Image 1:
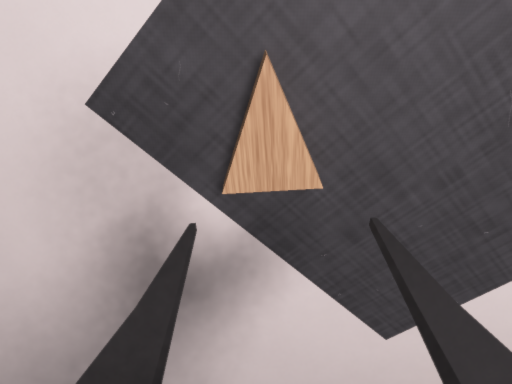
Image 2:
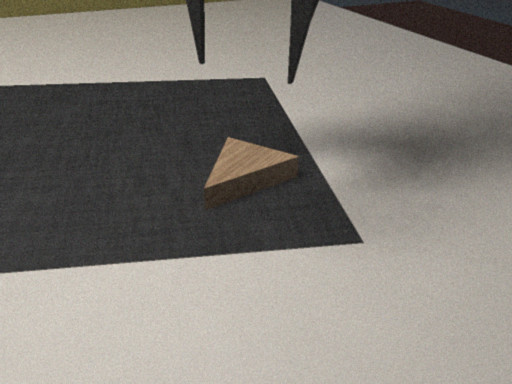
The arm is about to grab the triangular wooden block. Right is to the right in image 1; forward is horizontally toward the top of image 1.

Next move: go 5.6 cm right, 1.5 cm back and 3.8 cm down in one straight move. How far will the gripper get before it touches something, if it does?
All the way
